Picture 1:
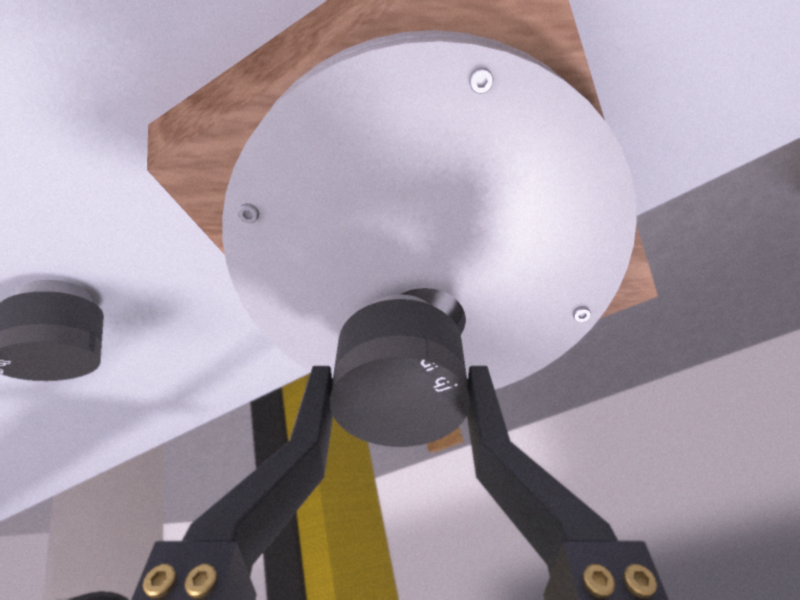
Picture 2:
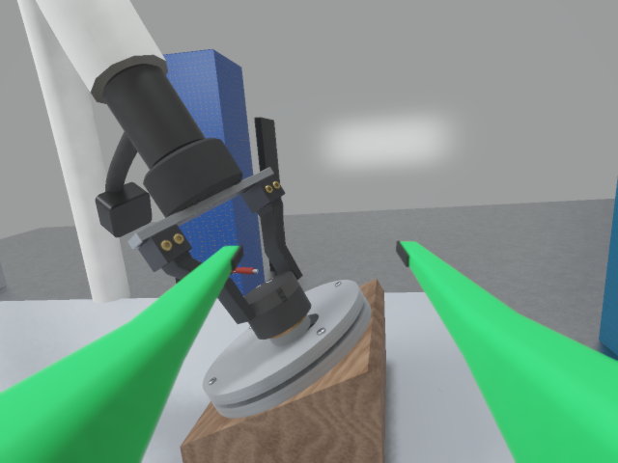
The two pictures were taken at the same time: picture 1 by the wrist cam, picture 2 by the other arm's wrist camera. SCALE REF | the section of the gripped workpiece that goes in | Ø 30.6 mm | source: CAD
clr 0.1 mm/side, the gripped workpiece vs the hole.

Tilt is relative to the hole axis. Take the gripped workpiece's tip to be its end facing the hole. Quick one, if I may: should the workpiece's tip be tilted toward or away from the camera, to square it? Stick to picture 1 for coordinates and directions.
Away

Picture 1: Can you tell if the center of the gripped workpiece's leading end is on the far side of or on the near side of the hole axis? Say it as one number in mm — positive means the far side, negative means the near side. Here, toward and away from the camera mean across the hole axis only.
0.2

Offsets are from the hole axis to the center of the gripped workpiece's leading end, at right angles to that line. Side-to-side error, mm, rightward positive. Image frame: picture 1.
-8.5 mm

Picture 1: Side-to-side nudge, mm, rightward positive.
8.5 mm

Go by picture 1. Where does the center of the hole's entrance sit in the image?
[423, 322]

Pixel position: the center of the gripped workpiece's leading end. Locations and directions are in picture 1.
[399, 325]

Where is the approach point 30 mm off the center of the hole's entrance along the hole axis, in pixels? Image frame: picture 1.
[427, 383]

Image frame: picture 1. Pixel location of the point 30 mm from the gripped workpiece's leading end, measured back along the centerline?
[399, 390]

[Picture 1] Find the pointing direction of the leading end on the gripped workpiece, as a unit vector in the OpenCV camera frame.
[0.00, -0.63, 0.77]

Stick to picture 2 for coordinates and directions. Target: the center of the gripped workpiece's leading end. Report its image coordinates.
[292, 332]

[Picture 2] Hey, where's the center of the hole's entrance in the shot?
[300, 326]

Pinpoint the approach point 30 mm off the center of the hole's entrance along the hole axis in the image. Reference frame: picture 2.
[277, 291]

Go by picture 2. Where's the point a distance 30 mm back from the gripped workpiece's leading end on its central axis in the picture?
[270, 296]

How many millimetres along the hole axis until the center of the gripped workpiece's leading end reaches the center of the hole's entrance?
1.3 mm

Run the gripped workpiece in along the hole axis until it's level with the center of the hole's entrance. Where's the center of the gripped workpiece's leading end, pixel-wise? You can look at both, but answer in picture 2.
[293, 334]

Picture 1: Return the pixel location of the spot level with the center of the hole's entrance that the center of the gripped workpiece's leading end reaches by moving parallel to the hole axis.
[399, 323]

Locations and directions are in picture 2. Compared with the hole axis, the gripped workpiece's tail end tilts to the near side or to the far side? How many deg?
near side, 2 deg

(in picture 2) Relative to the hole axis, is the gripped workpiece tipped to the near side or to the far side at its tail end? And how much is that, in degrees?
near side, 2 deg

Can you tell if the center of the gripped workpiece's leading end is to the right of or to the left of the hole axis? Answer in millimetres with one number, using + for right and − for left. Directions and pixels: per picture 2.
-6.8

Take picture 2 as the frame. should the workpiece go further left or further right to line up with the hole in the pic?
further right
